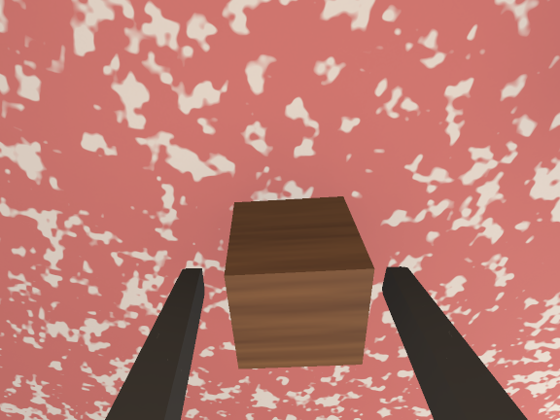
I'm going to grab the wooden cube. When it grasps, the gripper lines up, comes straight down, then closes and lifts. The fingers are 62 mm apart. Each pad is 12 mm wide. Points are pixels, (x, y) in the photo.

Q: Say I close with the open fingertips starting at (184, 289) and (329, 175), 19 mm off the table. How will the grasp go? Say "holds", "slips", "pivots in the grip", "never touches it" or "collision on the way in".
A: slips
